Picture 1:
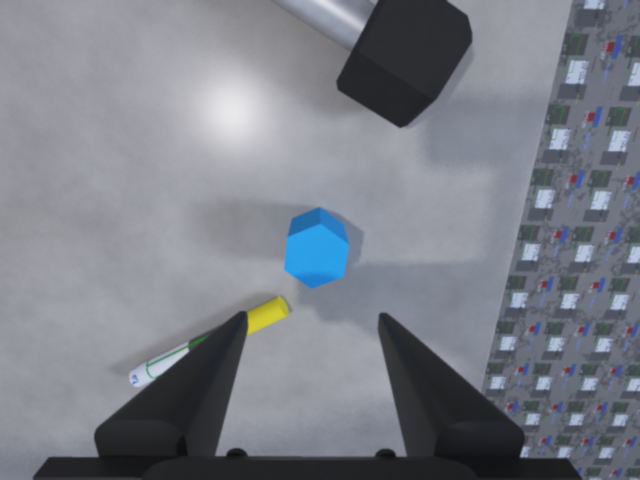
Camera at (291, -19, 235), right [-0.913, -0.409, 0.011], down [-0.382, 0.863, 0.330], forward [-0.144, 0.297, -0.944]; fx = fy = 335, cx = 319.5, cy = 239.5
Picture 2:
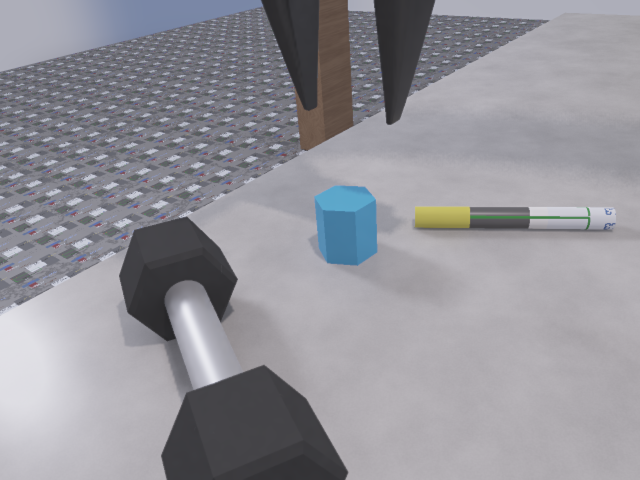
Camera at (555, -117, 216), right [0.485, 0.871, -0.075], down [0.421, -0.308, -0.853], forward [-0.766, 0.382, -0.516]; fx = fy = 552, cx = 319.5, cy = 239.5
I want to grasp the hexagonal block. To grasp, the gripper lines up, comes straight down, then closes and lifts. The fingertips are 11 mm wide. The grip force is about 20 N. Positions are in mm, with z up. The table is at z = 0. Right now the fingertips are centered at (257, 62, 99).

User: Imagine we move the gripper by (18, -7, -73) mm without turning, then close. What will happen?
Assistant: A finger hits the hexagonal block on the way in.

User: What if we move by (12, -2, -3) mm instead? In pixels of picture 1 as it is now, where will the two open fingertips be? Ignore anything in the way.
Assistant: (225, 304) and (355, 305)

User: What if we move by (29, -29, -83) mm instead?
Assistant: (245, 200) and (337, 202)

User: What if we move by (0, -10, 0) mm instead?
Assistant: (255, 303) and (388, 304)

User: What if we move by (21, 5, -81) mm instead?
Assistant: (239, 250) and (327, 252)

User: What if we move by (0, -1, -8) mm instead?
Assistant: (252, 308) and (376, 309)

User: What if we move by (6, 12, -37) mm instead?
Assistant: (242, 297) and (347, 298)

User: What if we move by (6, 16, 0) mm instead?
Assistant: (225, 342) and (352, 343)

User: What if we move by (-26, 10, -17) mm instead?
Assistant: (294, 333) and (407, 334)
